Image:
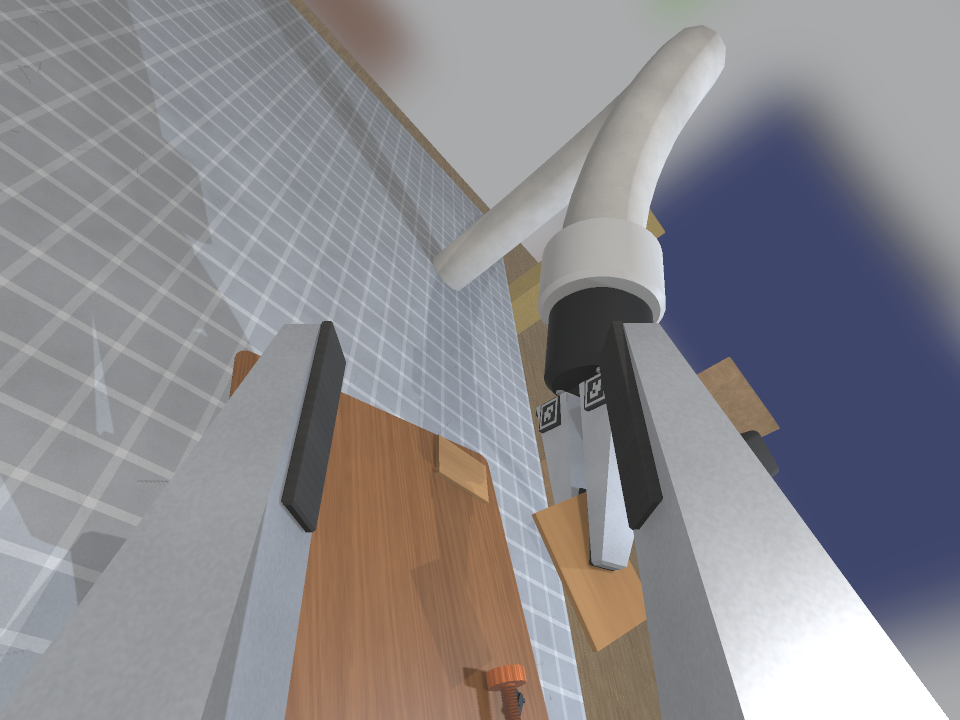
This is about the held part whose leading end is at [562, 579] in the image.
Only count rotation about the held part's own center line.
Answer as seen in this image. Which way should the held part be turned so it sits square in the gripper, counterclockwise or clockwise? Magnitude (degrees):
7.9° clockwise
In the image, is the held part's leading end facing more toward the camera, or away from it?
Toward
